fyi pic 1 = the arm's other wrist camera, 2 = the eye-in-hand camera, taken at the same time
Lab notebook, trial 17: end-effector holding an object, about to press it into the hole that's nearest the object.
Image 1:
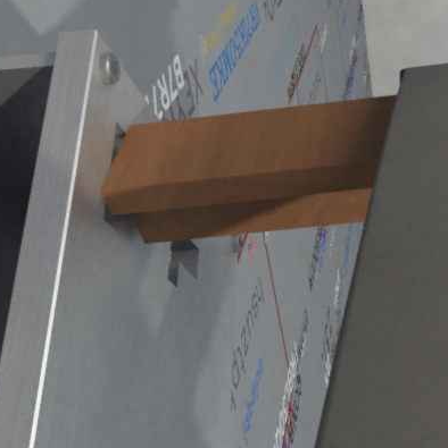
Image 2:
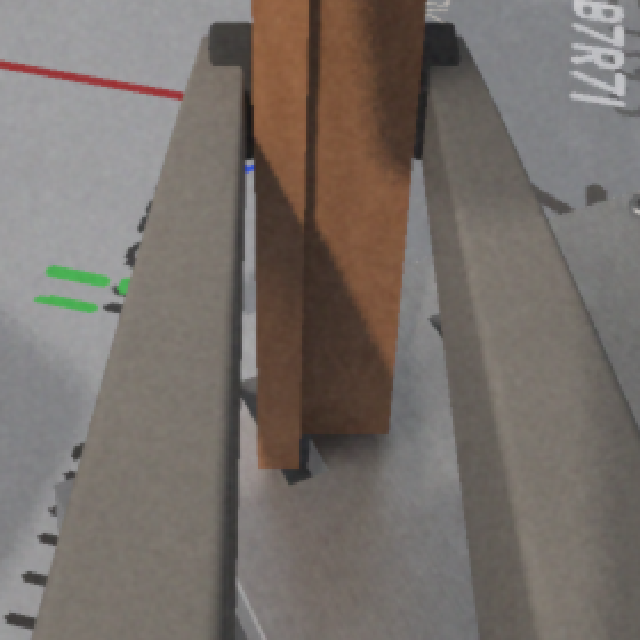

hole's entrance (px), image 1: (130, 190)
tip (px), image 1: (133, 194)
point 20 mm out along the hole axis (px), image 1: (228, 182)
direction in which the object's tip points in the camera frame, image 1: [-0.99, 0.11, 0.08]
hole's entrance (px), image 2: (319, 411)
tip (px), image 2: (322, 413)
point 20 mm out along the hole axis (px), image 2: (329, 324)
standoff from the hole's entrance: 0.8 mm
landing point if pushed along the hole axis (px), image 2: (322, 416)
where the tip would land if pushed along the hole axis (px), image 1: (129, 195)

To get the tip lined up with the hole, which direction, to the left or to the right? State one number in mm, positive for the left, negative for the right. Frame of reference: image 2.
0.5

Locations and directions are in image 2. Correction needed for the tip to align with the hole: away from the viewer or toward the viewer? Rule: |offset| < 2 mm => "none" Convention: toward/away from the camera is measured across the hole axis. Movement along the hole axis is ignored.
none

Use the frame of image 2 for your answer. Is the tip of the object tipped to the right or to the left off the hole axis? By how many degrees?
right, 3 degrees

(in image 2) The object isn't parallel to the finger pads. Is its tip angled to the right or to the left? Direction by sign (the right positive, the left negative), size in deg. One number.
0

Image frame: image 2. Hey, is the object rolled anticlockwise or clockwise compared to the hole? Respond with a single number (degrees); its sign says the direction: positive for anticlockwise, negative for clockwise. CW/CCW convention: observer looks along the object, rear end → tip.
-25

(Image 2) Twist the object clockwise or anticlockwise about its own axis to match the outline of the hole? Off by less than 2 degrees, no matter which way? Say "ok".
anticlockwise

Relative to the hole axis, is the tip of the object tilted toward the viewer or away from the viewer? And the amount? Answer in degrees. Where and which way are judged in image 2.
away, 1 degree

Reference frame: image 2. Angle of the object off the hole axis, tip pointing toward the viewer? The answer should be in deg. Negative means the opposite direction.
-1

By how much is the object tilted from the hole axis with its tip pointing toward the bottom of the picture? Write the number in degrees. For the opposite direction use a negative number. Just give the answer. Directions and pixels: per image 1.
2
